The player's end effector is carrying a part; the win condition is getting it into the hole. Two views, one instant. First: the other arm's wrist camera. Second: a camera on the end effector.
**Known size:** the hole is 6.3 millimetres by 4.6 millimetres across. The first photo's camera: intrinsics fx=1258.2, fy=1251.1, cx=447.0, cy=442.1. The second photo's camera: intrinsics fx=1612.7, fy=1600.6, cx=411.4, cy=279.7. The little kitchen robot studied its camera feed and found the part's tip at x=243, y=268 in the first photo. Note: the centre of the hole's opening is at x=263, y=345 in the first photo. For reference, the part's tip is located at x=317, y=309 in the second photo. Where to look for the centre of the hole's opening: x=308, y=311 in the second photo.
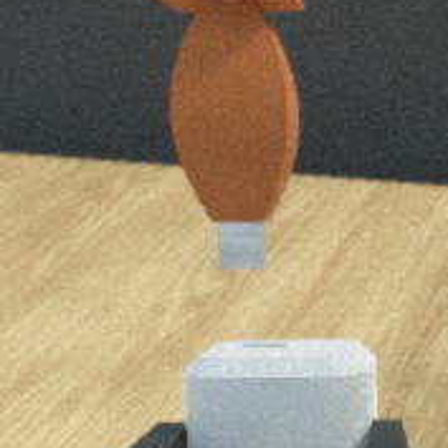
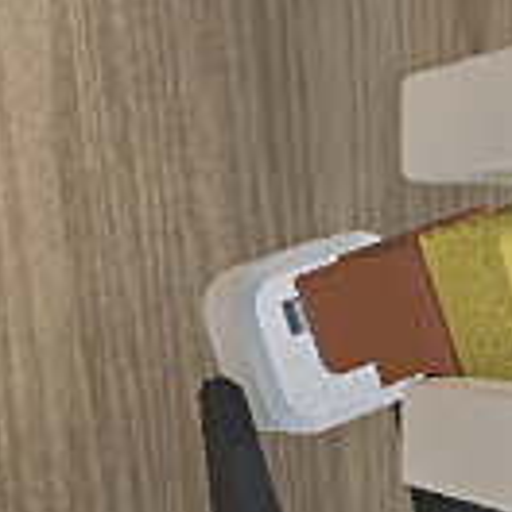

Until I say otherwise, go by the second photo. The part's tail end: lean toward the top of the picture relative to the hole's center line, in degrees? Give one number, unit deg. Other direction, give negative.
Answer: 0
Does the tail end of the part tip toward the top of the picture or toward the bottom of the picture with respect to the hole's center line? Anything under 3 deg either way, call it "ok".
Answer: ok
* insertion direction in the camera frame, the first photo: [0.01, 0.98, 0.20]
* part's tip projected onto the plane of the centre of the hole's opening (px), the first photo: x=246, y=345
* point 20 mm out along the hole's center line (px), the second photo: x=366, y=304
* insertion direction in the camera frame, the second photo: [-0.40, 0.06, 0.92]
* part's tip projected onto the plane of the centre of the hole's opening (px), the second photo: x=289, y=313
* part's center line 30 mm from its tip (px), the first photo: x=233, y=34
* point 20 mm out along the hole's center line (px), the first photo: x=257, y=194
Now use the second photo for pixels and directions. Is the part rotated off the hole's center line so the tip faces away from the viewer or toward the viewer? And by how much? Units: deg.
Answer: 0 deg
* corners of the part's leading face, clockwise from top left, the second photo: x=291, y=302, x=333, y=286, x=344, y=317, x=301, y=333
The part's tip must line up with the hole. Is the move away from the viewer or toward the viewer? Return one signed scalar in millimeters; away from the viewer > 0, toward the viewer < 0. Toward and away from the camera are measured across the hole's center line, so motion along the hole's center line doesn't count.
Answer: 2.5
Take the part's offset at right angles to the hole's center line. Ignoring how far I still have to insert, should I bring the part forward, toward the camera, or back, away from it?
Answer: I should bring it back.
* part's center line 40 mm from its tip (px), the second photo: x=458, y=292
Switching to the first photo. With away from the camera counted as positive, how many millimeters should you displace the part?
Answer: -0.9 mm
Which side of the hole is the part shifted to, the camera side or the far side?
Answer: The far side, 0.9 mm.
